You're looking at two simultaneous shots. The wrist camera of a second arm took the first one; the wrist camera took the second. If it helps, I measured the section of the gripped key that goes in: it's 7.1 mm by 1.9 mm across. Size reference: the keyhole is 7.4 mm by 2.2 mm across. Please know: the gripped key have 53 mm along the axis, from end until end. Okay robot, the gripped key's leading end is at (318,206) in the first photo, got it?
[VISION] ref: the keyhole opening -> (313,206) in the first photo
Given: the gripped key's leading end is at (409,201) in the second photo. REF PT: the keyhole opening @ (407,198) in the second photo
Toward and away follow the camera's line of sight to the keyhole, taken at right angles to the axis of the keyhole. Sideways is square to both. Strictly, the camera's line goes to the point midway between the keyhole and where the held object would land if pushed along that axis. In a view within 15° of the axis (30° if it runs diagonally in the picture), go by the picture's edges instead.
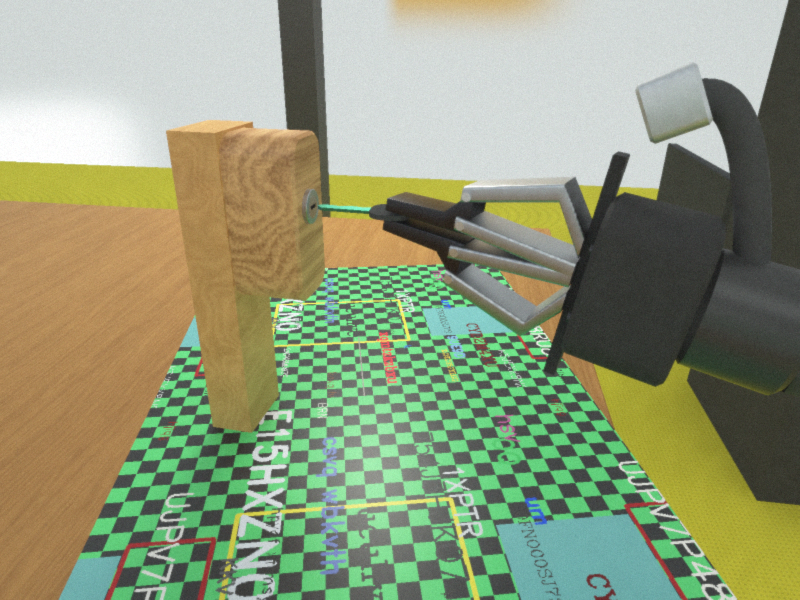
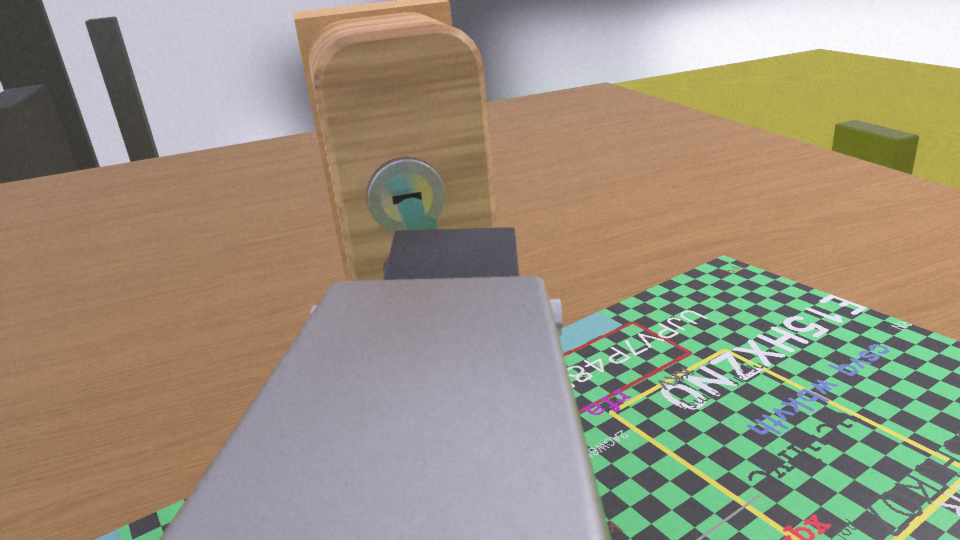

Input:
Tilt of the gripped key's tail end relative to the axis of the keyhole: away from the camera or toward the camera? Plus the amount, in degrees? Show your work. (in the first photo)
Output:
Tip at (318,206)
30 mm back along its center line: (369,210)
If it were straight, that would be at (369,210)
The difference has a component of 0.0 px away from the camera
At about 0.46 px/mm, that's 0.0 / 0.46 = 0.0 mm
Its tail end leans asin(0.0 / 30) = 0° that way
=> 0 deg
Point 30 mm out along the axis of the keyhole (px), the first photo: (364,210)
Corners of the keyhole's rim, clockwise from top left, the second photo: (391,196), (421,191), (422,199), (393,204)
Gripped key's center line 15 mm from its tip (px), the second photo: (420,222)
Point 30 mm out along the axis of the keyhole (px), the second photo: (429,241)
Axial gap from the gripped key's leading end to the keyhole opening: 3.2 mm
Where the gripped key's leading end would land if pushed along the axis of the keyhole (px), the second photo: (407,197)
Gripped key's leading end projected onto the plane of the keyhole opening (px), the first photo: (313,206)
